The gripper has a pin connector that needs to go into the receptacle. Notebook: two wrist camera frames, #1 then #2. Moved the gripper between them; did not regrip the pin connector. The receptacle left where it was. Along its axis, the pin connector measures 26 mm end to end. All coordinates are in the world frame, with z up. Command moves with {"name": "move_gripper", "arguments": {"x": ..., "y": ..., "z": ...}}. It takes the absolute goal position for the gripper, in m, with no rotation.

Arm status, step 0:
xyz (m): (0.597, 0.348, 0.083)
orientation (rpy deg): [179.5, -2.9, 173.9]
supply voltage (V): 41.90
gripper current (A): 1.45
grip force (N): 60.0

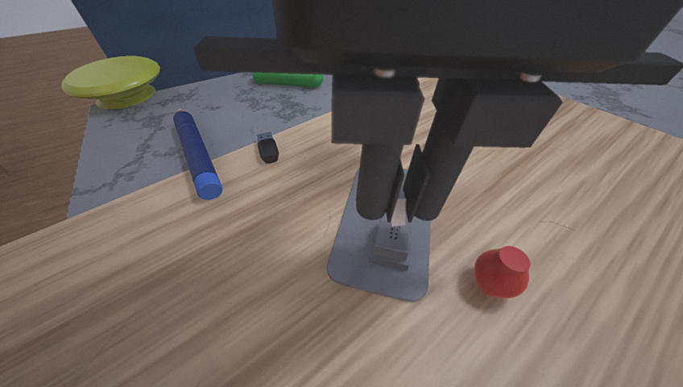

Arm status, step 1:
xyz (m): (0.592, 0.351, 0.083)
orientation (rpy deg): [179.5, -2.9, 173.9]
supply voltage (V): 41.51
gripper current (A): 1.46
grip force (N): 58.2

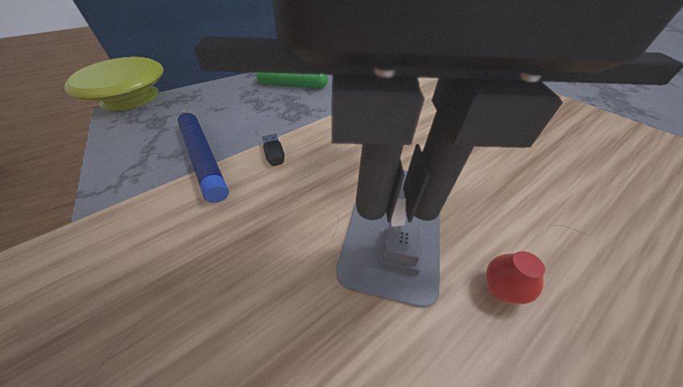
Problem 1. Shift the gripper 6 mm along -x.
{"name": "move_gripper", "arguments": {"x": 0.586, "y": 0.351, "z": 0.083}}

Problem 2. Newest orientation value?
[179.5, -2.9, 173.9]

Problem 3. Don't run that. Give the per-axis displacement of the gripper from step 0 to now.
(-0.005, 0.003, 0.000)
